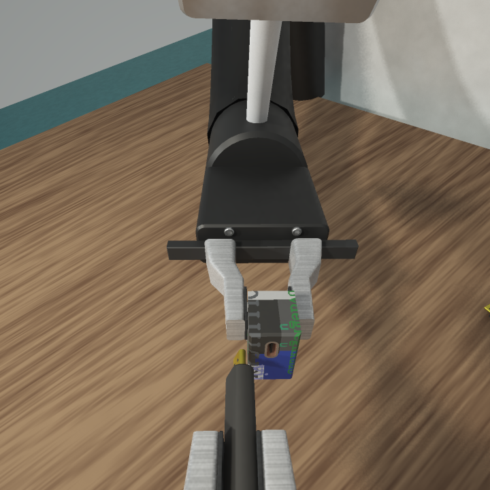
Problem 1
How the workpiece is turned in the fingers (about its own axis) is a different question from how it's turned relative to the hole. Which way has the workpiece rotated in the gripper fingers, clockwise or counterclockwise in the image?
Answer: Clockwise
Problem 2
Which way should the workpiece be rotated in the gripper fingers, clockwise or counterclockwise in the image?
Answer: Counterclockwise
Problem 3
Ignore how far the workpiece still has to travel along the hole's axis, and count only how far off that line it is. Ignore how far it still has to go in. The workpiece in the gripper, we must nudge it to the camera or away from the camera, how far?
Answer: To the camera, 2.0 mm.
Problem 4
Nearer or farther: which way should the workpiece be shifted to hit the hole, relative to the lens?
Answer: Nearer
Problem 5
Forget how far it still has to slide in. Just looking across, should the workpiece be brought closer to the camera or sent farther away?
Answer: closer
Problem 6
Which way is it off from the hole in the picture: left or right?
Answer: Left
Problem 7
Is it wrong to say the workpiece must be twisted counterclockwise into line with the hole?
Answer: No
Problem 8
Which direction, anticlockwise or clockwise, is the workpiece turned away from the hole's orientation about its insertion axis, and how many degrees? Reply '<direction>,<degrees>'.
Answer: clockwise,19
